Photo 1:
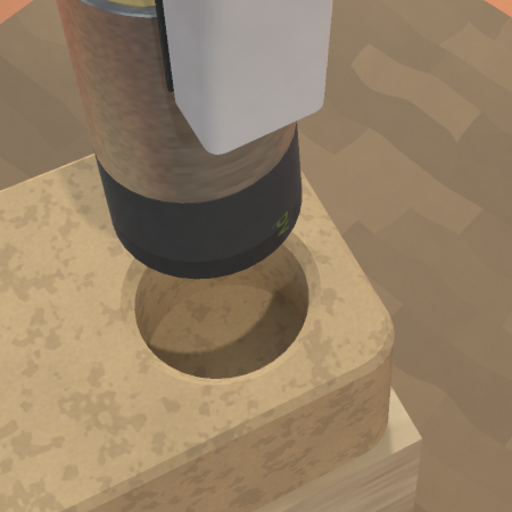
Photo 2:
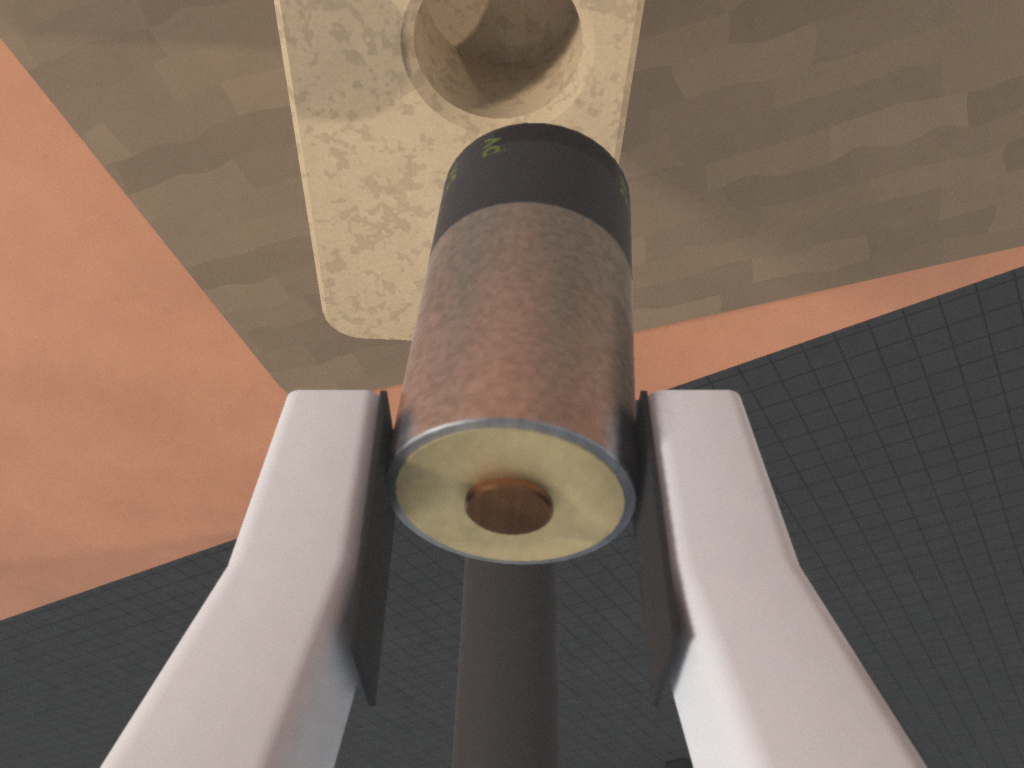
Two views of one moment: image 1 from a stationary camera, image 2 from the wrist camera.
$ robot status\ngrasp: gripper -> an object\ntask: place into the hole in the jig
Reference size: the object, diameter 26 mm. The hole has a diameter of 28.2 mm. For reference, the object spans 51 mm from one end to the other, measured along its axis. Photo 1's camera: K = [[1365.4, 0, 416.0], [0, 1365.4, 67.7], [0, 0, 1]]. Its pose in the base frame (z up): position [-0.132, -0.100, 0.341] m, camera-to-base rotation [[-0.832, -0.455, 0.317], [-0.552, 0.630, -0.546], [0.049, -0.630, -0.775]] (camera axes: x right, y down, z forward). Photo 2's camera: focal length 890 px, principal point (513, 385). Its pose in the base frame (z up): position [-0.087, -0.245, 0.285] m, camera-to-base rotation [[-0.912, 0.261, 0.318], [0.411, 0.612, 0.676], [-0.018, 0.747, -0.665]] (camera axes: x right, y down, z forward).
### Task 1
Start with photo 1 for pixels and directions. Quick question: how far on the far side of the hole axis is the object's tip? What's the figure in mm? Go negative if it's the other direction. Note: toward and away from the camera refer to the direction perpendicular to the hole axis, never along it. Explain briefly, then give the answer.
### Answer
Photo 1: leading end at (207, 200), hole at (221, 293)
Photo 2: leading end at (536, 203), hole at (497, 49)
Let g be the gap along the axis, d the offset away from photo 1's camera, and s the offset to the right in photo 1
s ≈ -0.4 mm
In photo 1 it looks 12.7 mm out along the axis: 0.5 g + 0.87 d = 12.7
In photo 2 it looks 19.6 mm out along the axis: 0.46 g - 0.26 d - 0.85 s = 19.6
Solving: g = 37.8 mm, d = -7.1 mm
Answer: -7.1

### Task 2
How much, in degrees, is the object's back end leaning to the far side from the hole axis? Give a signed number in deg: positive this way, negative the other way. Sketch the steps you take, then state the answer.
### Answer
If it were straight, the object would be seen about 34° from end-on
It's seen about 37° from end-on
Its back end leans 37 - 34 = 3° to the far side, so its leading end points to the near side
Answer: +3

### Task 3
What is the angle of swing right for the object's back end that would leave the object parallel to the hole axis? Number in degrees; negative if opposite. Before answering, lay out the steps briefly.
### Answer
Leading end at (207, 200)
10 mm back along its center line: (200, 154)
If it were straight, that would be at (201, 157)
The difference has a component of 1.6 px left
At about 7.72 px/mm, that's 1.6 / 7.72 = 0.2 mm
Its back end leans asin(0.2 / 10) = 1° that way, so its leading end points right
Answer: +1
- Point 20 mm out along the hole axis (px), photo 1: (213, 226)
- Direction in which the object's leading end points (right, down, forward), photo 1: [-0.02, 0.67, 0.75]
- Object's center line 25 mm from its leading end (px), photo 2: (525, 329)
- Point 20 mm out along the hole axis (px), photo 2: (493, 115)
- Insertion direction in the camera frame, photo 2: [0.02, -0.75, 0.66]
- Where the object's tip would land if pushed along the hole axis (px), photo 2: (536, 66)
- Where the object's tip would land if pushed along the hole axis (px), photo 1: (224, 332)
